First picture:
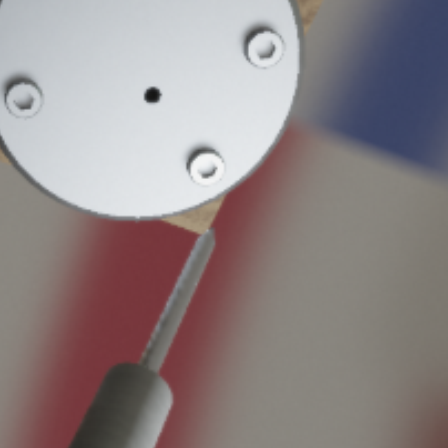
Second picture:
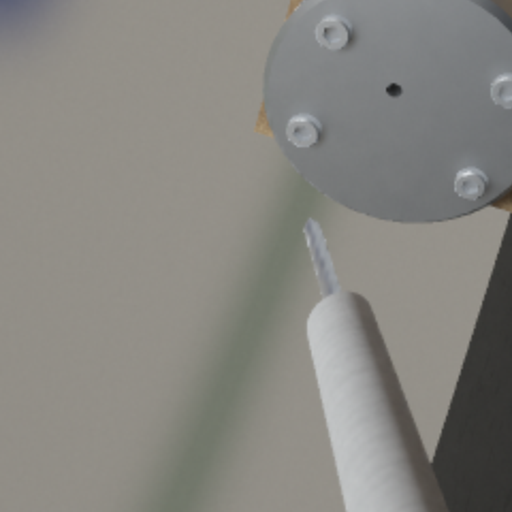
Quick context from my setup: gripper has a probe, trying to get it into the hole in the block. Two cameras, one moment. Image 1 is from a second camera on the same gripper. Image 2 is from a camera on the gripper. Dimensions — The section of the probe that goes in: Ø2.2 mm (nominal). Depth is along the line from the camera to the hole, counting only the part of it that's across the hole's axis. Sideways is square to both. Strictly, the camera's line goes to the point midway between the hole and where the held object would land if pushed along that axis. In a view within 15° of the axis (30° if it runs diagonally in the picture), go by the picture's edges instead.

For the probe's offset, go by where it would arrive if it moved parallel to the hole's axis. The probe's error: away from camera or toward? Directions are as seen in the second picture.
Toward the camera.

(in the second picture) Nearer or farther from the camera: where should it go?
farther

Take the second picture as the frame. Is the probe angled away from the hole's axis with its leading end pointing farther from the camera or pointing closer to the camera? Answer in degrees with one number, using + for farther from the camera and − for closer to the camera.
23

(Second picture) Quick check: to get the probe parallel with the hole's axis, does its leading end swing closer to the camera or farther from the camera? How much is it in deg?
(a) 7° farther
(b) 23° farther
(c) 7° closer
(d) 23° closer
d

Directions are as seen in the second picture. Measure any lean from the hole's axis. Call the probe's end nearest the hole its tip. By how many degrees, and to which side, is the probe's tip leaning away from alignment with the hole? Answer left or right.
16 degrees, left
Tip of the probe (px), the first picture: (212, 227)
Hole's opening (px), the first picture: (152, 95)
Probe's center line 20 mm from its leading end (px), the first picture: (165, 330)
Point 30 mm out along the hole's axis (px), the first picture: (181, 152)
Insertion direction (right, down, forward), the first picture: [-0.01, -0.35, 0.94]
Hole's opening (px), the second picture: (394, 90)
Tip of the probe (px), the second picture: (309, 219)
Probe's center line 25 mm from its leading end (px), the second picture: (334, 304)
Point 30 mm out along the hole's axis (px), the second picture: (353, 179)
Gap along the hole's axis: 45.9 mm
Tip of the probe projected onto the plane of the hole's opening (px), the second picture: (384, 70)
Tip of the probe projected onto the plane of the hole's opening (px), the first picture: (160, 119)
